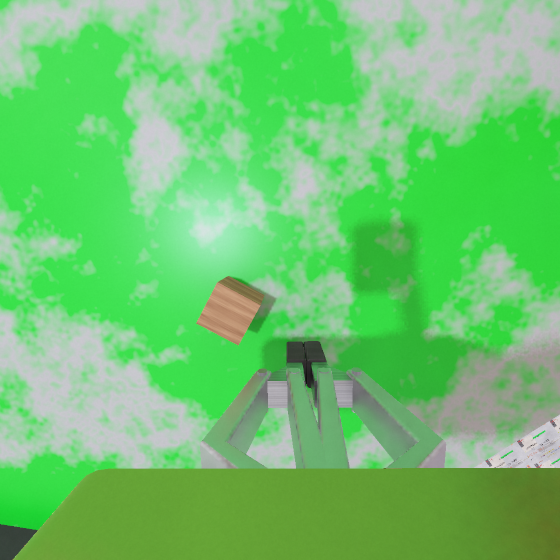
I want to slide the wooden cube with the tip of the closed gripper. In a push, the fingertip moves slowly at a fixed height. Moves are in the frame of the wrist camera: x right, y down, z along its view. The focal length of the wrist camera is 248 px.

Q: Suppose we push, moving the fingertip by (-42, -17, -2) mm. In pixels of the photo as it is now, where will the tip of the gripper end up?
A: (237, 326)

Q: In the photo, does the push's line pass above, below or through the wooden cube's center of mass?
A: Below it

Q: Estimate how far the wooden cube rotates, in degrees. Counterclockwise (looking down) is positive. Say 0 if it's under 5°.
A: -41
